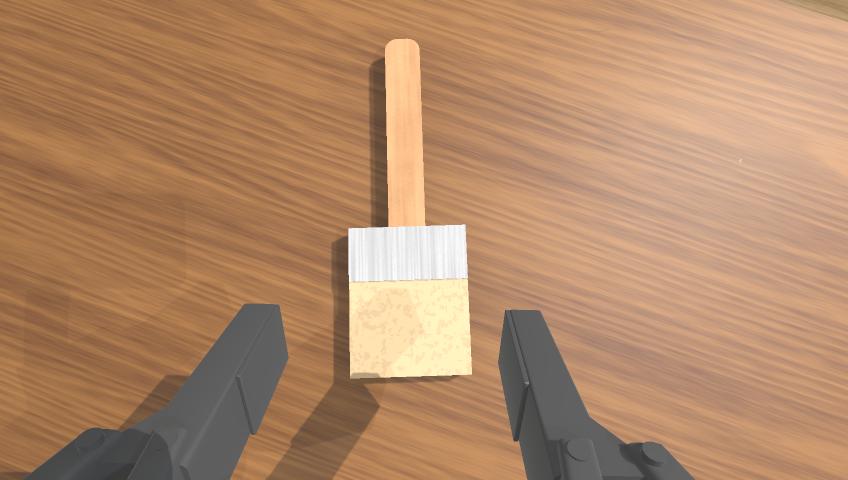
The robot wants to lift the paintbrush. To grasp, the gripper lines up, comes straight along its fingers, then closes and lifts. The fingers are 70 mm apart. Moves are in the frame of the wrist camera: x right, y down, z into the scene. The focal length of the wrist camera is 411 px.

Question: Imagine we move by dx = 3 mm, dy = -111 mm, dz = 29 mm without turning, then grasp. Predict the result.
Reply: The fingers miss it, and close on air.
